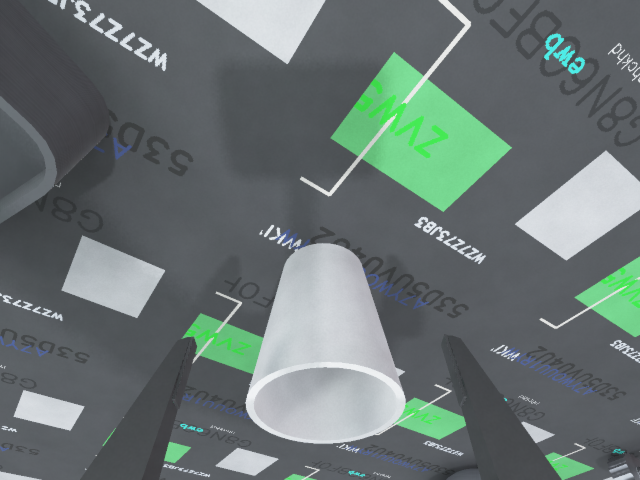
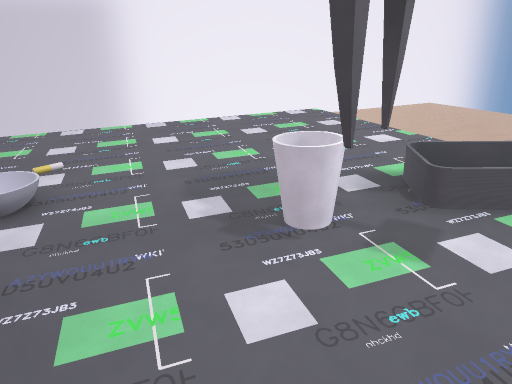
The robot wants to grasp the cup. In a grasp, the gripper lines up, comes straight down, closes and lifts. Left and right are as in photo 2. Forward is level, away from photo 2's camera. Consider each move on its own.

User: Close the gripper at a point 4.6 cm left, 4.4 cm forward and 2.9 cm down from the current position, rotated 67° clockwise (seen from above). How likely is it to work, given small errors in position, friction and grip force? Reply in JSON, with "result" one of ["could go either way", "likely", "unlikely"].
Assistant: {"result": "likely"}

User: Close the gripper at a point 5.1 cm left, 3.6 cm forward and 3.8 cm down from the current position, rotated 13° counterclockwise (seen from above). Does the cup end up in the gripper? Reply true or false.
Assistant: true

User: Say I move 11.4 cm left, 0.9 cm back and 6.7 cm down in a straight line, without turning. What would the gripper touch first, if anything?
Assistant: The cup
